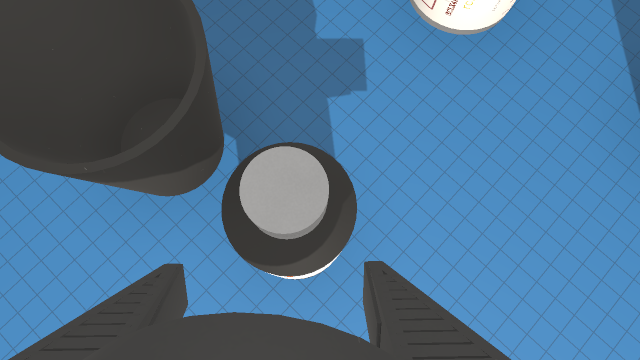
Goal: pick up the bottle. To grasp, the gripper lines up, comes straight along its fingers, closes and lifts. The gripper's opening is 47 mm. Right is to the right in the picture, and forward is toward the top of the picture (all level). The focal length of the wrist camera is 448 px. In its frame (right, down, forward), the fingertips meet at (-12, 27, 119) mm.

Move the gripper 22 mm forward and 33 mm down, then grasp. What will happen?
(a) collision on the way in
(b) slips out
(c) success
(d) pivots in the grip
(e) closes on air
c

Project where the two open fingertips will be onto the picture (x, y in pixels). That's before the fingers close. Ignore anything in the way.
(216, 220) and (352, 219)

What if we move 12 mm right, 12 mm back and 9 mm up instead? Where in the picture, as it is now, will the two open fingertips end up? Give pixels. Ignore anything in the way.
(224, 334) and (419, 331)

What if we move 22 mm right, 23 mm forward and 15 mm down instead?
(275, 210) and (426, 208)

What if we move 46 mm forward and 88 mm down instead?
(243, 187) and (341, 186)

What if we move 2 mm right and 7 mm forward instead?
(196, 257) and (371, 255)

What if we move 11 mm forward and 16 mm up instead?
(169, 237) and (369, 235)

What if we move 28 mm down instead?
(209, 284) and (353, 282)
